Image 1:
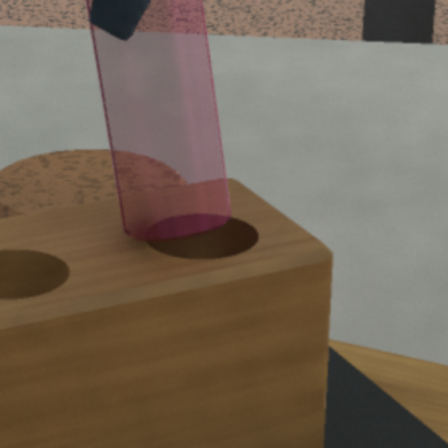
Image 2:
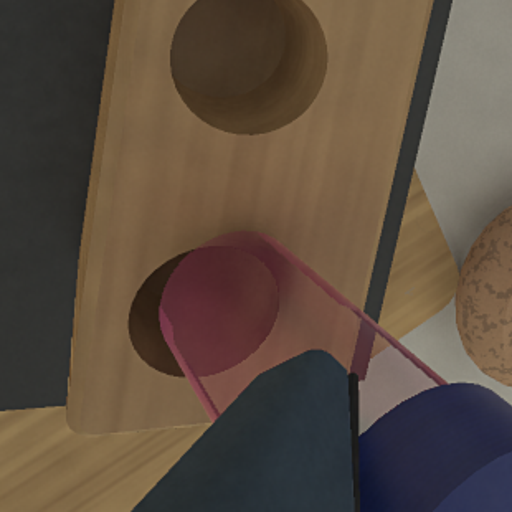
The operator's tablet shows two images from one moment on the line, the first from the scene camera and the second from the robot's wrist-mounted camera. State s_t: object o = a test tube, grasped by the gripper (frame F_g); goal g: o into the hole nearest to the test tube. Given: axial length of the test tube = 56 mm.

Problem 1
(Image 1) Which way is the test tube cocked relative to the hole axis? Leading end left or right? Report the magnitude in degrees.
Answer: Right, 8°
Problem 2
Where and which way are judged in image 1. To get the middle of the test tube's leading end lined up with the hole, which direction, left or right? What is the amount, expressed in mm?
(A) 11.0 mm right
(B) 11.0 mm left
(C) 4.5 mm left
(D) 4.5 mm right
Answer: D
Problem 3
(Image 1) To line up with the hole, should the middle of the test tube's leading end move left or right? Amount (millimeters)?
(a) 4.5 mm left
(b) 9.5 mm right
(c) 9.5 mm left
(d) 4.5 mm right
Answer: d
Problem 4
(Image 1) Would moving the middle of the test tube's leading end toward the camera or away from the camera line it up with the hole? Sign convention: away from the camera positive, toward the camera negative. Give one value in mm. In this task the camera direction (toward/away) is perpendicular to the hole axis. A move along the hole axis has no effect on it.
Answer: -0.6
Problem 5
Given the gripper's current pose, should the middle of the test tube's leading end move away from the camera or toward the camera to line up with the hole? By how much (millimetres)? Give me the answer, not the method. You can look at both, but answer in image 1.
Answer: Toward, 0.6 mm
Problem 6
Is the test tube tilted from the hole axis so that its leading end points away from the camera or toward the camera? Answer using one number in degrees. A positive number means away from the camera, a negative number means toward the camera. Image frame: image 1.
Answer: -7
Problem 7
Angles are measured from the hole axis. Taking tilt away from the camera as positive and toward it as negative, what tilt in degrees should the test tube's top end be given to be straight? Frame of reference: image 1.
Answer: -7°
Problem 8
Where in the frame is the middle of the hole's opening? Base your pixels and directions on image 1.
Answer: [201, 235]
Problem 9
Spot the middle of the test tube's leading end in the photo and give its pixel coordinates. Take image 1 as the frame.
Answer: [178, 225]
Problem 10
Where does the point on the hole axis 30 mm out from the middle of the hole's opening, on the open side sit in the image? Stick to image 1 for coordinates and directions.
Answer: [202, 81]
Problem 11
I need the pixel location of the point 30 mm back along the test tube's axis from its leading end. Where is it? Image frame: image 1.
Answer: [154, 67]
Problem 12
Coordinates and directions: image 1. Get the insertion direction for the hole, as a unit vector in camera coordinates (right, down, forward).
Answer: [0.01, 0.85, 0.53]
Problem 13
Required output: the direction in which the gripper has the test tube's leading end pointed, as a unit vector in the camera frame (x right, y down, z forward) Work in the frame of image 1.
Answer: [0.15, 0.89, 0.42]
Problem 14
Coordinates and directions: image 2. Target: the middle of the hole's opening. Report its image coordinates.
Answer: [207, 313]
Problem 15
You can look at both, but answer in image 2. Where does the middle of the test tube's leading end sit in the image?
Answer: [230, 295]
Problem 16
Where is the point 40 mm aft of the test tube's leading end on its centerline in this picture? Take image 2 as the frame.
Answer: [375, 466]
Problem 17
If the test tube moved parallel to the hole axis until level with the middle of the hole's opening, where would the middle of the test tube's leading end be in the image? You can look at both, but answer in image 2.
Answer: [228, 289]
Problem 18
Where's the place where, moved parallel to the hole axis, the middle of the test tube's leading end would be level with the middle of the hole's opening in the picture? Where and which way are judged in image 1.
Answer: [178, 234]
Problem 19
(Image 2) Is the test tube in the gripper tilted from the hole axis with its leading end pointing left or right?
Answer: Left
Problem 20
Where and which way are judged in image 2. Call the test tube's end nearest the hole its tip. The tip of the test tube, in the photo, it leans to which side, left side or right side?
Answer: left
